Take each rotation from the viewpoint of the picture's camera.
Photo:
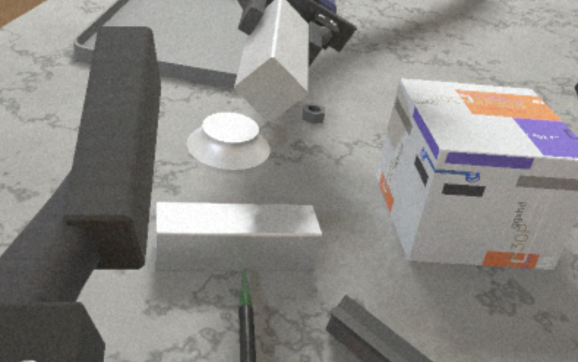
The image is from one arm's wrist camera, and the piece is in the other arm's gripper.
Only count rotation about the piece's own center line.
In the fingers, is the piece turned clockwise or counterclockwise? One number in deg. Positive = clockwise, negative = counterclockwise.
16.2
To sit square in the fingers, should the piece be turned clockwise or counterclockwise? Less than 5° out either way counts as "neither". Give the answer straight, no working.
Counterclockwise
